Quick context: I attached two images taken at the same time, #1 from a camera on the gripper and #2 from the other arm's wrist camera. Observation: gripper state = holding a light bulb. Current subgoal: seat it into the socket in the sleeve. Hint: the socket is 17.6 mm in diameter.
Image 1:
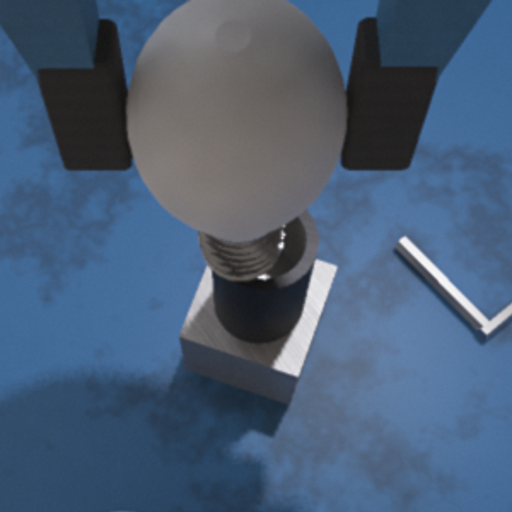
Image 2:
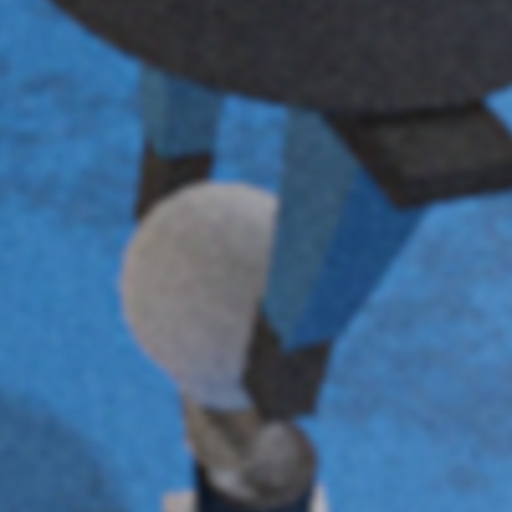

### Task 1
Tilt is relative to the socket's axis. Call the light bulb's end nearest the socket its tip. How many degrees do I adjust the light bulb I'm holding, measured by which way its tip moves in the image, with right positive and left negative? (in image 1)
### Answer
-2°
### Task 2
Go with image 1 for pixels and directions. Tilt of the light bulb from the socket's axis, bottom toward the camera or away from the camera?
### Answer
Away
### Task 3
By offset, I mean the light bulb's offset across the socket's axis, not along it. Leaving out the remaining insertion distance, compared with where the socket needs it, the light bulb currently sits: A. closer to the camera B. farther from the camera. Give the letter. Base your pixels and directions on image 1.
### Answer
A
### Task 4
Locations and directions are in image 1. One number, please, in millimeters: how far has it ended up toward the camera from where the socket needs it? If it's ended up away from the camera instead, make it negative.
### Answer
+2.5 mm
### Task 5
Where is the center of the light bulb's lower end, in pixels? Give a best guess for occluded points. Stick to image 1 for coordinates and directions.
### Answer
[241, 244]
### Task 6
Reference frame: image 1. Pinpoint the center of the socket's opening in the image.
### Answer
[264, 239]
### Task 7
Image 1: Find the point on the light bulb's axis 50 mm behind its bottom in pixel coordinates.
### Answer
[233, 52]
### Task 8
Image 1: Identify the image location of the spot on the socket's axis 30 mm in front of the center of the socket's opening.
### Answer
[272, 138]
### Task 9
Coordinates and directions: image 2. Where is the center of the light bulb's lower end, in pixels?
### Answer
[232, 436]
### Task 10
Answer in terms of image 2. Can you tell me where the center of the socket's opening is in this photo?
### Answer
[255, 458]
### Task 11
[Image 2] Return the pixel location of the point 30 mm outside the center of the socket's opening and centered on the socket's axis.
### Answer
[260, 340]
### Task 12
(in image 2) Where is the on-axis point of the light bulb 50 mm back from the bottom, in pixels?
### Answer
[218, 222]
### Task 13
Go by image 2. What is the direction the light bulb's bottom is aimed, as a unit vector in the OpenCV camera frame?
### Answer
[0.06, 0.66, 0.75]
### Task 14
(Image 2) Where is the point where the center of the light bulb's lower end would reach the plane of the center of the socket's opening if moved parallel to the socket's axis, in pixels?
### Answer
[231, 443]
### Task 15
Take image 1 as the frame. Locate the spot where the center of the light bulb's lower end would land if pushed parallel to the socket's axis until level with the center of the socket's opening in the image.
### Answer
[240, 249]
